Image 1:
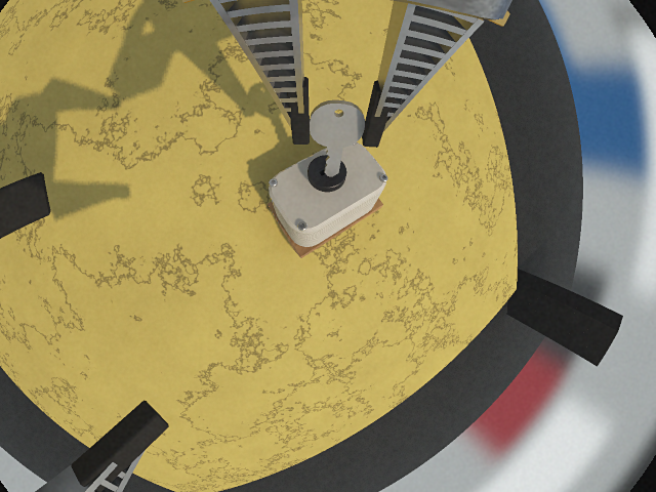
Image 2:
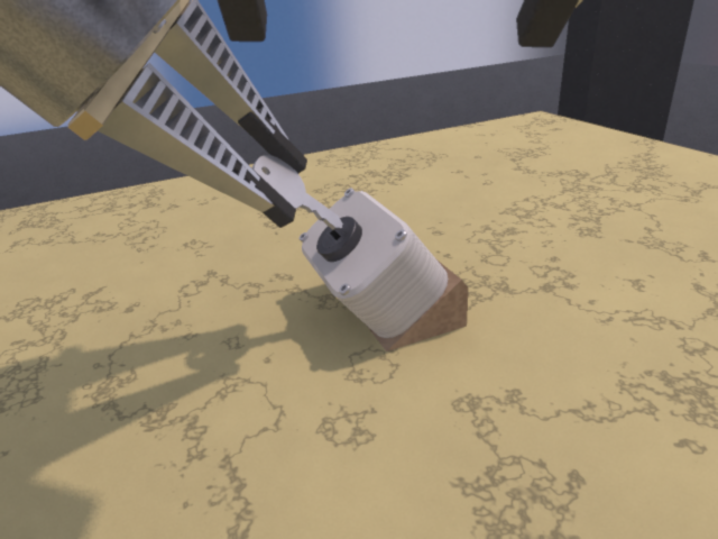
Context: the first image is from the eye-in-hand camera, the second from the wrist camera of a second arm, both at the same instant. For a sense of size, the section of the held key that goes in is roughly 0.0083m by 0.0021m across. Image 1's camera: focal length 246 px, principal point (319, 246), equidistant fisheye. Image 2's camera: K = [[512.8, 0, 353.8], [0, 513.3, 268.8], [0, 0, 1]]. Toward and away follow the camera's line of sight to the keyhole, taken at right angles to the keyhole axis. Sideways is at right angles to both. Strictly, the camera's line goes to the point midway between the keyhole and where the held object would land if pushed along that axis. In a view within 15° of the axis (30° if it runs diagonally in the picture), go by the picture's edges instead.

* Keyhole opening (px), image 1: (327, 170)
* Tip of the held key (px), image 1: (330, 175)
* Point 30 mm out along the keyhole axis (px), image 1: (331, 135)
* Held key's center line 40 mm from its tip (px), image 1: (338, 111)
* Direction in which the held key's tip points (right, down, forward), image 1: [-0.06, 0.46, 0.88]
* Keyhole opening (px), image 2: (335, 234)
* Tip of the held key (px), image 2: (340, 227)
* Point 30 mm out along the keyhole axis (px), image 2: (289, 188)
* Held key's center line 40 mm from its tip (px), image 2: (263, 172)
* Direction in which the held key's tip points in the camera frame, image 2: [0.75, 0.50, 0.42]
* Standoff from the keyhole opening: 1.4 mm
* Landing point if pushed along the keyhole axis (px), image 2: (342, 229)
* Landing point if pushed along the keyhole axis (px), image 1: (330, 176)

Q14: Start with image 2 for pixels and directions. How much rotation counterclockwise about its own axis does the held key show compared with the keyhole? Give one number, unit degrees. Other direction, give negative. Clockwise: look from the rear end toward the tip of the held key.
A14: -34

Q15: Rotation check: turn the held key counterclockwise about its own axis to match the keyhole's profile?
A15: Yes

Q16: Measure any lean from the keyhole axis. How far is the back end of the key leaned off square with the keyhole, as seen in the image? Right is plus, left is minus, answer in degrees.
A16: -10°

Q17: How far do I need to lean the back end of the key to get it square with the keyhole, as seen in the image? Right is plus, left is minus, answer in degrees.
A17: 10°

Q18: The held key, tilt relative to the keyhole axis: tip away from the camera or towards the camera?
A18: Towards

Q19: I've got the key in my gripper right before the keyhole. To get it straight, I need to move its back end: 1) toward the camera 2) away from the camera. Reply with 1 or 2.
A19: 1

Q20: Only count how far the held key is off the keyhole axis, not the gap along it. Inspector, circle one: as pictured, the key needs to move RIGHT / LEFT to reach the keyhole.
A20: Left

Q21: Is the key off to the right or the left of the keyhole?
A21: It's off to the right.

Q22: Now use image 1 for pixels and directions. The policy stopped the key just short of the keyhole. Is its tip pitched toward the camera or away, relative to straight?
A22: Its tip is pitched toward the camera.
